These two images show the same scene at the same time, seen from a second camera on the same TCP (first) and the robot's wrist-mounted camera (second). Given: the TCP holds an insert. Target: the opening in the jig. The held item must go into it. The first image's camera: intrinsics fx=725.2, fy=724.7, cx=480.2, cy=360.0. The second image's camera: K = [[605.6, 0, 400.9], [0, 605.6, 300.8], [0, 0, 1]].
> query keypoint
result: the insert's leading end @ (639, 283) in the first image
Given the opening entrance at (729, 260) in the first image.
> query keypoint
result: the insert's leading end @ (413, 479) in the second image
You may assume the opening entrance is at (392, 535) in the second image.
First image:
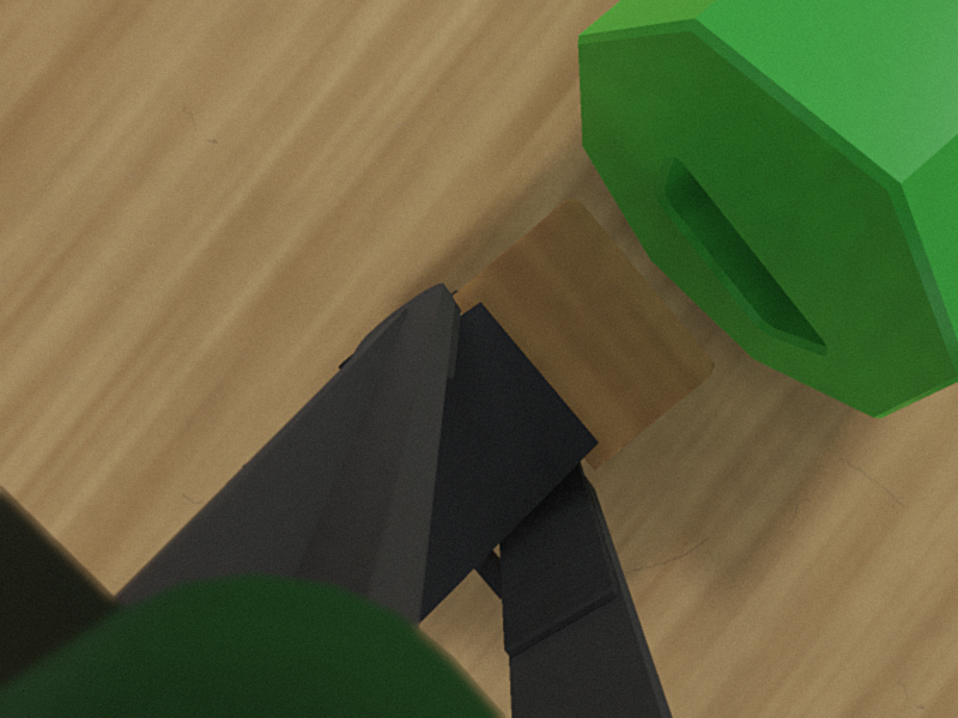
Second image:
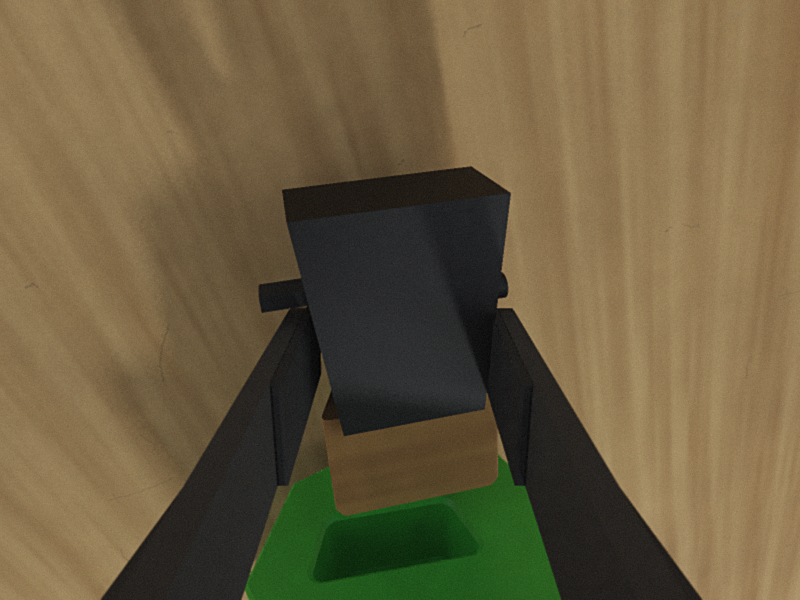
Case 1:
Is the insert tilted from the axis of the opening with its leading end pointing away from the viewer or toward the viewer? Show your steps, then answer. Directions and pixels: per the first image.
If it were straight, the insert would be seen about 74° from end-on
It's seen about 81° from end-on
Its back end leans 81 - 74 = 7° away from the viewer, so its leading end points toward the viewer
Final answer: Toward
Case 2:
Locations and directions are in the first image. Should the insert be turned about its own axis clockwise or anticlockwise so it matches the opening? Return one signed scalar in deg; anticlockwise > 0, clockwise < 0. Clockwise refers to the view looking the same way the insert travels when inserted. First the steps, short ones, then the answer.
Across its leading end, its midline runs from (574, 205) to (703, 360)
Matched to the opening, that would run from (575, 204) to (701, 360)
So it's rolled about 3° anticlockwise
Final answer: -3
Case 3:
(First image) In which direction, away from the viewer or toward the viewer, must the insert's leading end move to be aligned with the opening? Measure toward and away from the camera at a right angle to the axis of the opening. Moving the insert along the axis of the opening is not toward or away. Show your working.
The first image: leading end at (639, 283), opening at (729, 260)
The second image: leading end at (413, 479), opening at (392, 535)
Let g be the gap along the axis, d the offset away from the first image's camera, and s the offset downward in the first image
s ≈ -6.0 mm
In the first image it looks 11.2 mm out along the axis: 0.93 g + 0.37 d + 0.01 s = 11.2
In the second image it looks 9.9 mm out along the axis: 0.6 g + 0.78 d - 0.2 s = 9.9
Solving: g = 11.1 mm, d = 2.7 mm
Final answer: Toward
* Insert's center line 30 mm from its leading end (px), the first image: (482, 413)
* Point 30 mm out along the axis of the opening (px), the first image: (571, 398)
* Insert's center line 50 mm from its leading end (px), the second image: (393, 244)
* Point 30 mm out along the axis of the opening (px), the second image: (382, 428)
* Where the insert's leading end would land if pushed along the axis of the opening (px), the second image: (415, 515)
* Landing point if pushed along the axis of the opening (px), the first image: (696, 234)
